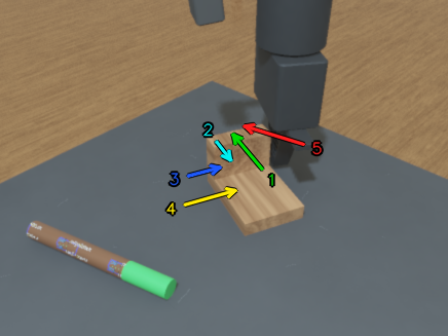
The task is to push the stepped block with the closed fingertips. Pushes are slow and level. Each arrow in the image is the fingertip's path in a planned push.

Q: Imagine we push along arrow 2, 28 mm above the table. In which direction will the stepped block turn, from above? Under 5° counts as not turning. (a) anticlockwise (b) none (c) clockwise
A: a
